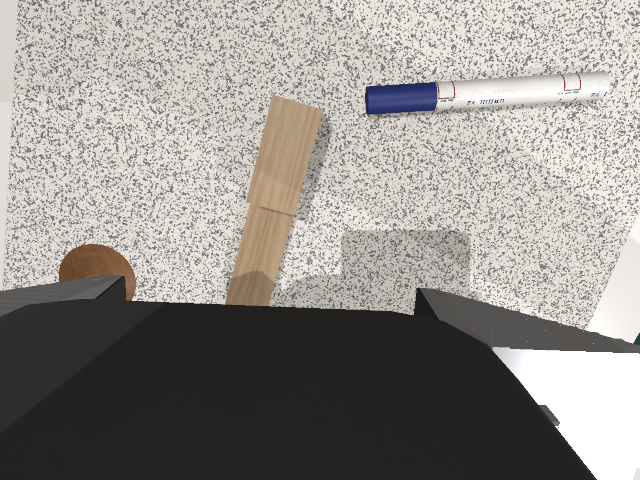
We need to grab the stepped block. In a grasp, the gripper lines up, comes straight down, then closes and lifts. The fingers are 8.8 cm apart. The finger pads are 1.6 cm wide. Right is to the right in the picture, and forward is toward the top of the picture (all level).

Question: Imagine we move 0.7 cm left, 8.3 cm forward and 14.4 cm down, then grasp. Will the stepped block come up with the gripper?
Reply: No

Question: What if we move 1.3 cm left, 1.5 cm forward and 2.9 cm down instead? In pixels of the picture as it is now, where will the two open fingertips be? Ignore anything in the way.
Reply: (117, 229) and (362, 240)

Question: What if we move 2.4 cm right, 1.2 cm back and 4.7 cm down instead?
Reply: (234, 281) and (443, 290)

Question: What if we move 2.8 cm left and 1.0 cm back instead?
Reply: (39, 329) and (323, 340)
